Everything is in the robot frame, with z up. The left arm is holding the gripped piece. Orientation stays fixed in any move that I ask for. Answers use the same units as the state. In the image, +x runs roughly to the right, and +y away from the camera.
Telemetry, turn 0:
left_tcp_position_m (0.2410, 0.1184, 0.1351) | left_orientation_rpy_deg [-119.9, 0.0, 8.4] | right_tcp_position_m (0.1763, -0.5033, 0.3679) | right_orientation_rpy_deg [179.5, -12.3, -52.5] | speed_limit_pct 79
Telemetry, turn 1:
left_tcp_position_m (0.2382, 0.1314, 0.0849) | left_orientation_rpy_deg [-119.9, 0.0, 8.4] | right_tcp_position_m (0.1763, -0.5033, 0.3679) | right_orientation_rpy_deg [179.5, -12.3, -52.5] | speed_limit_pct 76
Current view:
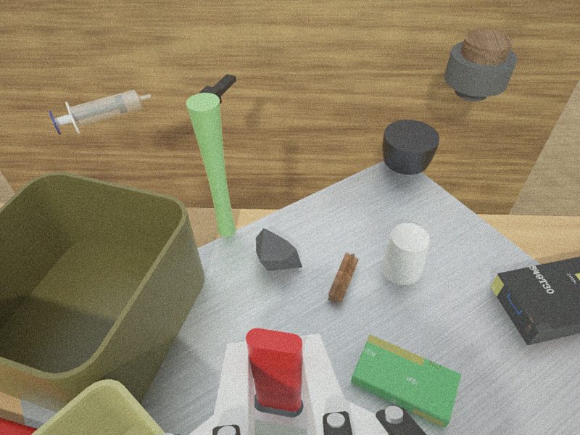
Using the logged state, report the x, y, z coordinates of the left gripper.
(0.2382, 0.1314, 0.0849)
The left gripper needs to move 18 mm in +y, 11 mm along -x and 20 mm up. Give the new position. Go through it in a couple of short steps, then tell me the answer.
Now at (0.2382, 0.1314, 0.0849)
Move by (-0.0110, 0.0180, 0.0200)
x: 0.2382 - 0.0110 = 0.2272
y: 0.1314 + 0.0180 = 0.1494
z: 0.0849 + 0.0200 = 0.1049
Final answer: (0.2272, 0.1494, 0.1049)
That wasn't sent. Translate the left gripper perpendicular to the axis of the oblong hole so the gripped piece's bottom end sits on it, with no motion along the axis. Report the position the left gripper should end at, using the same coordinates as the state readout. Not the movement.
(0.2378, 0.1308, 0.0849)
